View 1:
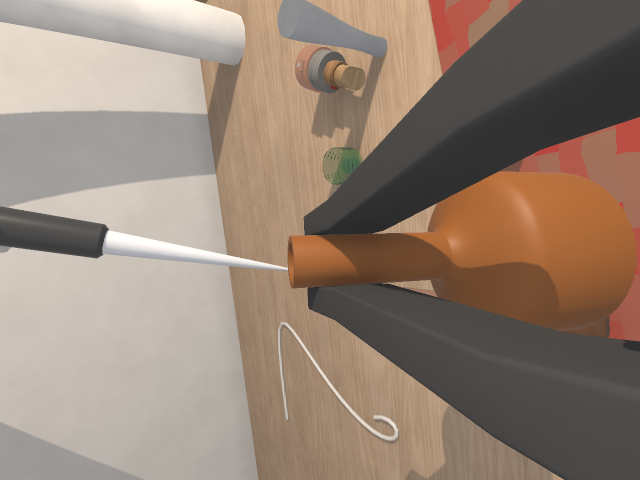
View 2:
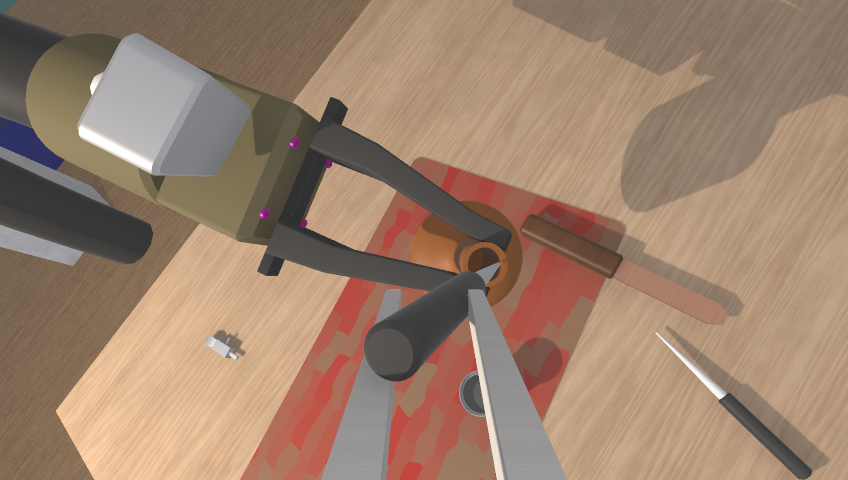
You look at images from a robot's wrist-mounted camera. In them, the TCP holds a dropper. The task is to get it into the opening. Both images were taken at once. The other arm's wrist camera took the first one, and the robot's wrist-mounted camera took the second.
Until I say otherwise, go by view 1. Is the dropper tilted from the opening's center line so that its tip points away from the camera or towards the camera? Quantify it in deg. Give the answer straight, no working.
away, 15°
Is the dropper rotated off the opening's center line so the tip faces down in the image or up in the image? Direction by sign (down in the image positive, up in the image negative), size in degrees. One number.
11
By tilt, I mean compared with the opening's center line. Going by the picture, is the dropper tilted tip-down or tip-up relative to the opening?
tip-down
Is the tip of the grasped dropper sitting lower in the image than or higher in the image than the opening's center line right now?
lower
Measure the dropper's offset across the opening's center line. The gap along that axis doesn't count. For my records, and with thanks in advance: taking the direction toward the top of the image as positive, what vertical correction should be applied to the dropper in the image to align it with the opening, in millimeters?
+2.5 mm
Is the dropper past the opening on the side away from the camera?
Yes
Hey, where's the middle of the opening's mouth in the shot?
(290, 262)
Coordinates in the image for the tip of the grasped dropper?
(287, 269)
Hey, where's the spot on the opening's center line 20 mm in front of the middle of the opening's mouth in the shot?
(227, 264)
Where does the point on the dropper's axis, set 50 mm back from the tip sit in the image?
(118, 243)
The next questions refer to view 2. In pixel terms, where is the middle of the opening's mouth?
(485, 264)
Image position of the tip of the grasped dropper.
(498, 263)
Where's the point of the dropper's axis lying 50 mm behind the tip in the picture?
(471, 285)
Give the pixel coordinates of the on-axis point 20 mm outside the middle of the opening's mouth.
(493, 268)
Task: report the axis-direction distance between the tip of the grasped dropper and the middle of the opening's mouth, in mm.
0.8 mm
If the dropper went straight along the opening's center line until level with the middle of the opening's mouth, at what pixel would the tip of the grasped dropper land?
(498, 263)
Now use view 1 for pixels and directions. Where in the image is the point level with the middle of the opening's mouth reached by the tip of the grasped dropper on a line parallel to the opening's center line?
(289, 269)
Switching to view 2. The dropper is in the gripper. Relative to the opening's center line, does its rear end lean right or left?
left
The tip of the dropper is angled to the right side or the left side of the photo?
It is angled to the right side.
